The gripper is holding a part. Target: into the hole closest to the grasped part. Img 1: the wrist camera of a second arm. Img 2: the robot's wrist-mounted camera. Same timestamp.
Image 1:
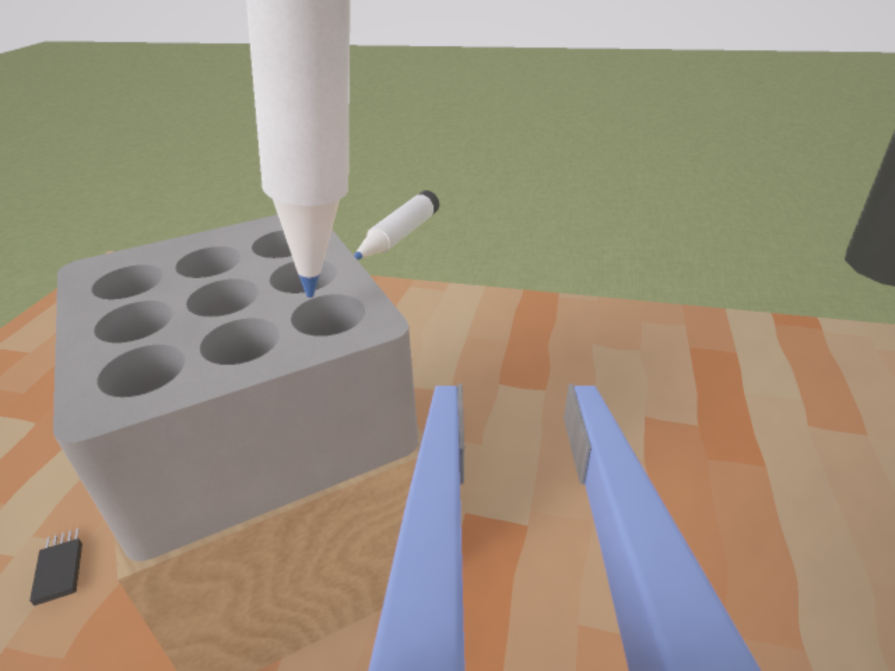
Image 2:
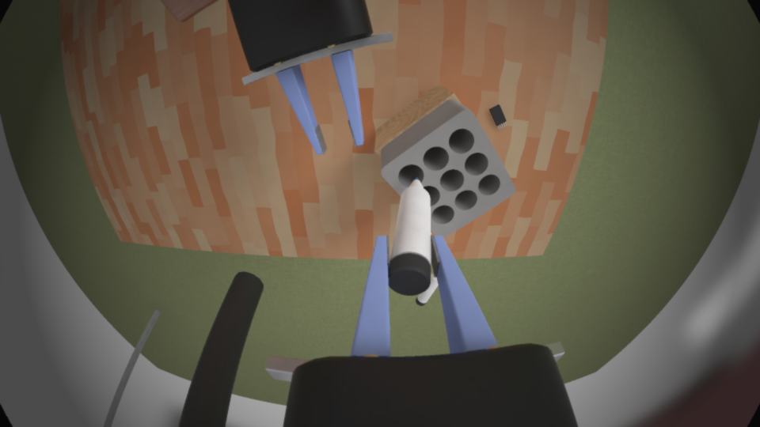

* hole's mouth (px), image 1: (328, 314)
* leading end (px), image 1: (310, 295)
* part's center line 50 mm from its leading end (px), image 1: (302, 97)
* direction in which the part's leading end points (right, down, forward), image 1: [-0.11, 0.77, 0.62]
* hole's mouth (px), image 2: (411, 176)
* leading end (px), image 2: (416, 178)
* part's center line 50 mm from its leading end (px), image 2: (414, 216)
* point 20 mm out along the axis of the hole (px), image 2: (414, 189)
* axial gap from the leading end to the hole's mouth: 6.4 mm
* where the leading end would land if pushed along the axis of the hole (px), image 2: (415, 174)
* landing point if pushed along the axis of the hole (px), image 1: (314, 316)

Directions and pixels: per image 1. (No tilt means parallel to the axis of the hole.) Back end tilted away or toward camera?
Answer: toward

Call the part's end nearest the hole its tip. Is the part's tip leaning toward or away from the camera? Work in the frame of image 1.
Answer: It's leaning away from the camera.

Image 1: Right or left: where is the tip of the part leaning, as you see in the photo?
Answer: left

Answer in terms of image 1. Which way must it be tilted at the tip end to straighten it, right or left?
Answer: right

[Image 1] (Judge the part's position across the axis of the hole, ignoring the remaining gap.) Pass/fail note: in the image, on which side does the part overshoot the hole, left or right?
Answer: Left

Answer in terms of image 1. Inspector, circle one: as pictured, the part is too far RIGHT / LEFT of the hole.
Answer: Left
